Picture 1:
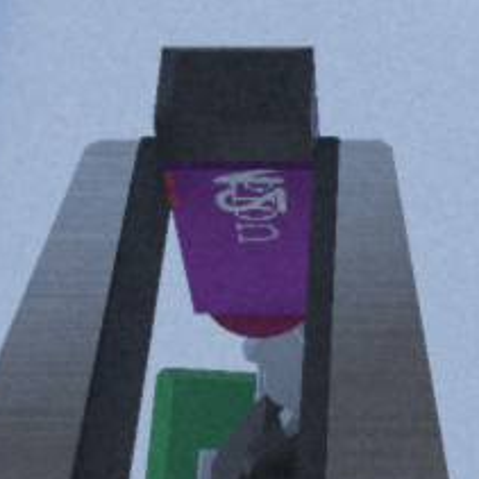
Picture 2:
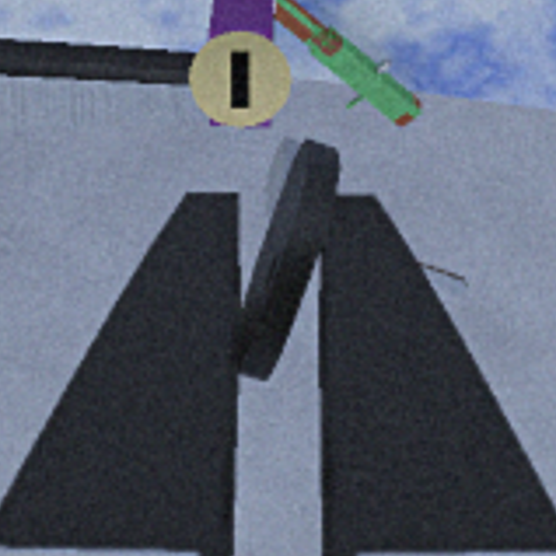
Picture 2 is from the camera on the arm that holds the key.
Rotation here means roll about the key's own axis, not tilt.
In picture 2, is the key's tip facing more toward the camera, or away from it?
away
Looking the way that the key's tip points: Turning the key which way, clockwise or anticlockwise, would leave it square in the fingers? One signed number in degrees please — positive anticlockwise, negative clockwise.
19
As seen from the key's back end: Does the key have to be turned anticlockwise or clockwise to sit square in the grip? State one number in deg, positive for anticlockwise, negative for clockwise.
19
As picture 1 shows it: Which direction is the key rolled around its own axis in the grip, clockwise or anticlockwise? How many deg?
anticlockwise, 19 degrees
